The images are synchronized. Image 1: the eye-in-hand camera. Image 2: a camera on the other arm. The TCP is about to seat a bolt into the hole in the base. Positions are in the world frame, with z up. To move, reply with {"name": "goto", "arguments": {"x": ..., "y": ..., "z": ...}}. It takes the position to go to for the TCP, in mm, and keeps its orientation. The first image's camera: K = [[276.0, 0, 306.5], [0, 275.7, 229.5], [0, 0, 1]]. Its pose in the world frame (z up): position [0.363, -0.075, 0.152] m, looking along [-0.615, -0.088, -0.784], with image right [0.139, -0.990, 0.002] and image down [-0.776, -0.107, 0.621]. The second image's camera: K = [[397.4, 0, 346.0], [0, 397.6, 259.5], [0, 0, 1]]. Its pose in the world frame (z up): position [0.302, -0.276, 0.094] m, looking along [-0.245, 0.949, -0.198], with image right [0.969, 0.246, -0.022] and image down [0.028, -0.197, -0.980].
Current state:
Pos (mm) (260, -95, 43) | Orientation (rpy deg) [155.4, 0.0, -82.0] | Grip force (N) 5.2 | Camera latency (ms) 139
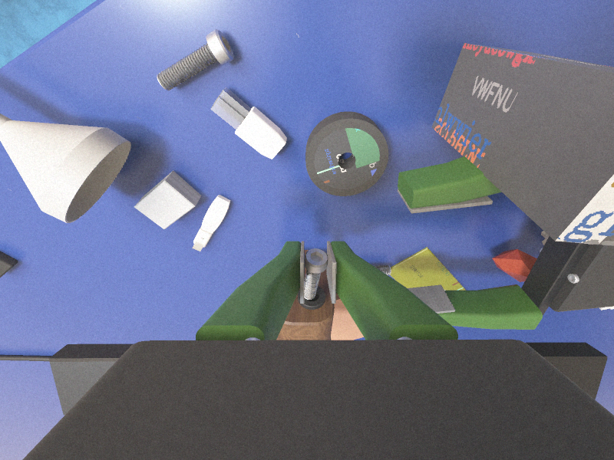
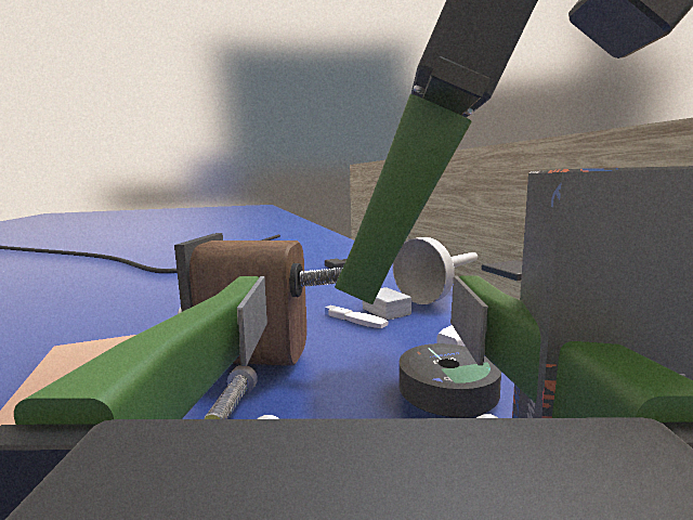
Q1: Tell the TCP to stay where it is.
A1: {"name": "goto", "arguments": {"x": 260, "y": -95, "z": 43}}
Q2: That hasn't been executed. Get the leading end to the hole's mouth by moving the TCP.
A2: {"name": "goto", "arguments": {"x": 260, "y": -97, "z": 43}}
